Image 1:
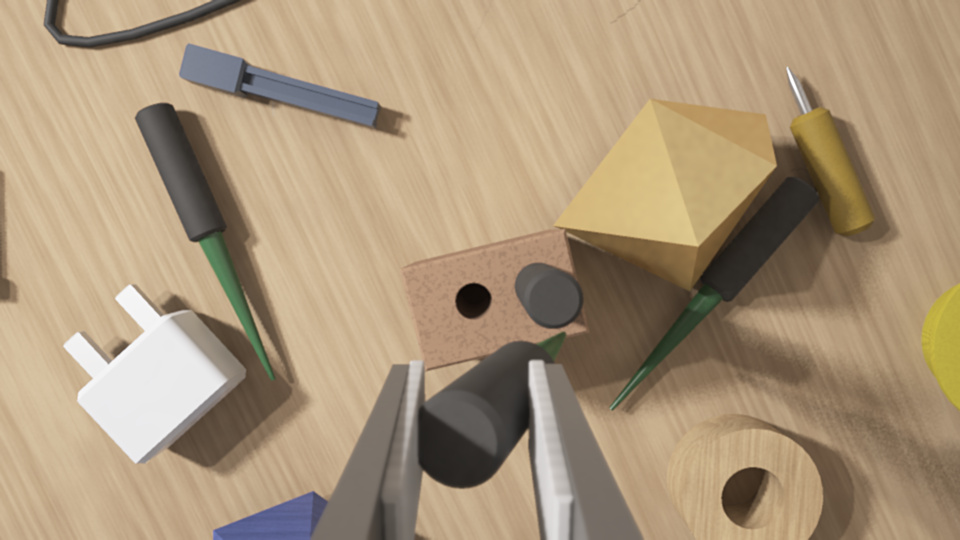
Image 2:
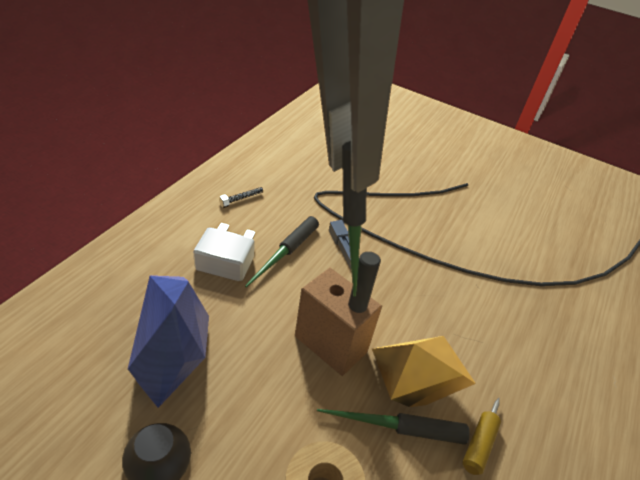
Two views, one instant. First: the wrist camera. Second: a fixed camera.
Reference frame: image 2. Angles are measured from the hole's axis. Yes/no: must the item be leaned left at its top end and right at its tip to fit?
no
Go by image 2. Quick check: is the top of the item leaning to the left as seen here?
Yes.
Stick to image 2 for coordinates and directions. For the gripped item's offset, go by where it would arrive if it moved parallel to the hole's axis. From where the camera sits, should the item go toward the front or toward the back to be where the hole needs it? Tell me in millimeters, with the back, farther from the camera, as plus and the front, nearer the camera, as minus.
+19 mm
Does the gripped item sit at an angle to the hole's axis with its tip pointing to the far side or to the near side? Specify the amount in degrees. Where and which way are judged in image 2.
near side, 9 deg
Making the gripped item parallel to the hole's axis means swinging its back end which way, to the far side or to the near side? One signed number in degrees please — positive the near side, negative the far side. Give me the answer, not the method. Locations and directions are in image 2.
9
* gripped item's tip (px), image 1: (563, 334)
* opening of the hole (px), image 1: (473, 301)
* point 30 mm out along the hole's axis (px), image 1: (473, 313)
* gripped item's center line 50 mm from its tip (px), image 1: (522, 375)
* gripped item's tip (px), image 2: (354, 295)
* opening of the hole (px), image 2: (336, 290)
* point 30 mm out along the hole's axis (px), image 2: (343, 257)
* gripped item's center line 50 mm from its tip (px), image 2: (354, 220)
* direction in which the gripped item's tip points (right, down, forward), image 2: [0.04, 0.84, 0.54]
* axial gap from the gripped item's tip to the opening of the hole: 21 mm
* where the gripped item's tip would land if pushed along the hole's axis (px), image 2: (348, 317)
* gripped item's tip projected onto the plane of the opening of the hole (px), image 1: (554, 324)
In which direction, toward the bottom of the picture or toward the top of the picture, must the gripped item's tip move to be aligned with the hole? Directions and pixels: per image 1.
up
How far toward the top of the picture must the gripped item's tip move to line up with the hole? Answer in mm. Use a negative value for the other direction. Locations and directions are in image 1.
6
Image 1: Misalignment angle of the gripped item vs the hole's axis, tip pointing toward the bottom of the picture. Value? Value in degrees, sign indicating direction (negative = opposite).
-1
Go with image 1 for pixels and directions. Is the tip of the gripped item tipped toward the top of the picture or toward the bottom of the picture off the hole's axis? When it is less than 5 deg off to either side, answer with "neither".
neither
